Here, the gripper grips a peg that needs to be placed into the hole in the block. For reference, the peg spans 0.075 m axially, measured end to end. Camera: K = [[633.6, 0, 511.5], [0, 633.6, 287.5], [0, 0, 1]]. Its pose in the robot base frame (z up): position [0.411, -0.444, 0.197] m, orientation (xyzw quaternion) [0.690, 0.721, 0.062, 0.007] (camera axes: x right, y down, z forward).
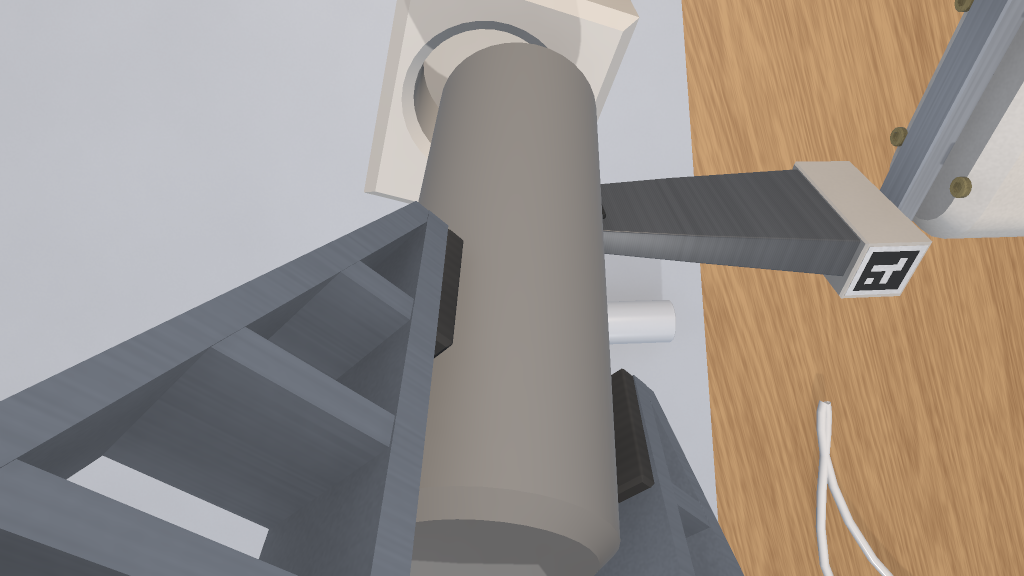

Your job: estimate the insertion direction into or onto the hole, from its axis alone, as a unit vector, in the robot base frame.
[-0.55, 0.04, -0.83]
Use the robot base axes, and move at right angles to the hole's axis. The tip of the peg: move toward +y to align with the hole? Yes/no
no
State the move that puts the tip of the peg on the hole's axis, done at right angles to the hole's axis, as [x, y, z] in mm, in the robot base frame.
[4.2, -5.6, -3.0]
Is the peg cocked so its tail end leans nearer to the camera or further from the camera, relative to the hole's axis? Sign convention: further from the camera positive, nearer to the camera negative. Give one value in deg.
+11
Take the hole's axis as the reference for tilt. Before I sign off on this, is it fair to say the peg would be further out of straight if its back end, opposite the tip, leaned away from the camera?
Yes
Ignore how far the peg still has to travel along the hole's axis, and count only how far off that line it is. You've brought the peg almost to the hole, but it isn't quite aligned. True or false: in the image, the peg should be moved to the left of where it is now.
True
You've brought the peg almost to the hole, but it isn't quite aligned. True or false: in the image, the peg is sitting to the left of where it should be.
False
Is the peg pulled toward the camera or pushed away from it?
pulled
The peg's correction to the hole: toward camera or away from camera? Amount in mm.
Away from camera, 5 mm.
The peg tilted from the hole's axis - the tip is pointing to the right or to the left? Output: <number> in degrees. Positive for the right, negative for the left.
+3
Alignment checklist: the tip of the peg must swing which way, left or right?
left
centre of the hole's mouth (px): [486, 108]
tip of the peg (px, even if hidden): [518, 108]
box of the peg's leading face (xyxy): [453, 48, 583, 160]
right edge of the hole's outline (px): [559, 111]
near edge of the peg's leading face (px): [521, 48]
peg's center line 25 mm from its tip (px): [510, 208]
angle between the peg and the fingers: 12 degrees
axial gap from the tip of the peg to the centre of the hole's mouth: 11 mm
